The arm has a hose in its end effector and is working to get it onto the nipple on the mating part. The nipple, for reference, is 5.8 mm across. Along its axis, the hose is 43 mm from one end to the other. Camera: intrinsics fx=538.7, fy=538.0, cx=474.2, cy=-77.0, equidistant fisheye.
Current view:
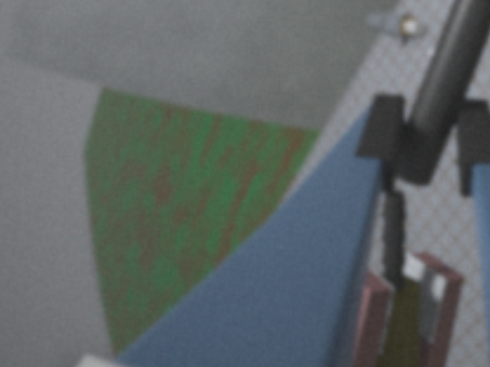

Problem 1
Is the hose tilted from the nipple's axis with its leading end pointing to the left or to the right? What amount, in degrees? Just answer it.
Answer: left, 18.4°
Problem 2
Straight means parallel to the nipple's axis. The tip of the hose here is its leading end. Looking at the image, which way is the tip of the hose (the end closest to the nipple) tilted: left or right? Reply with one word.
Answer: left
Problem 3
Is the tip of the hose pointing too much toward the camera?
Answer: Yes
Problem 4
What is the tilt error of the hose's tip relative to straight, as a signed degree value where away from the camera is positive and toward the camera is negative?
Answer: -3.2°
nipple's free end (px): (394, 193)
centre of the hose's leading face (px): (409, 176)
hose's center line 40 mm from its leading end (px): (474, 11)
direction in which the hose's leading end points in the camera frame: [-0.36, 0.92, -0.16]
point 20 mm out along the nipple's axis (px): (397, 109)
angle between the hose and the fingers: 100.2°
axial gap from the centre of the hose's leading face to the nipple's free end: 4.3 mm
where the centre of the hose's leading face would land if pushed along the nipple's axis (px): (408, 193)
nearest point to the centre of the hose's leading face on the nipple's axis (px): (395, 176)
